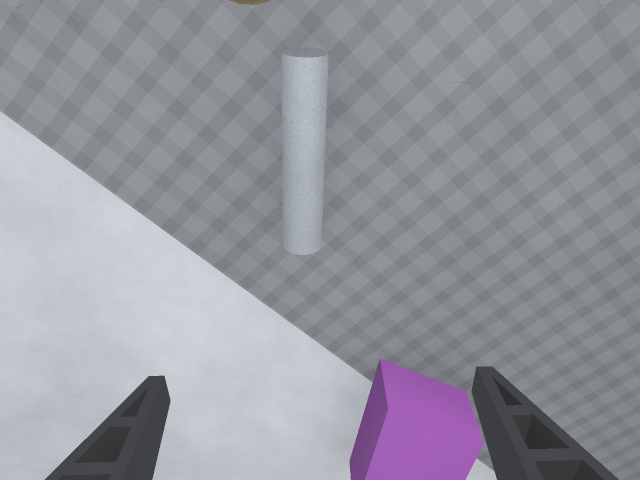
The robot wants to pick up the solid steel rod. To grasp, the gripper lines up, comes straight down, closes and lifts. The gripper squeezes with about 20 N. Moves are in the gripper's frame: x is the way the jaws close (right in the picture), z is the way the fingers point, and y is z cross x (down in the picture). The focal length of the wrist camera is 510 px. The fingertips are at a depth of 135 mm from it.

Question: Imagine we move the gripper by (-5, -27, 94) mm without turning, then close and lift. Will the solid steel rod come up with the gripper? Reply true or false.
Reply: false

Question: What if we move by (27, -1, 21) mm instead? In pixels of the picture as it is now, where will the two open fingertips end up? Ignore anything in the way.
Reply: (274, 328) and (544, 320)
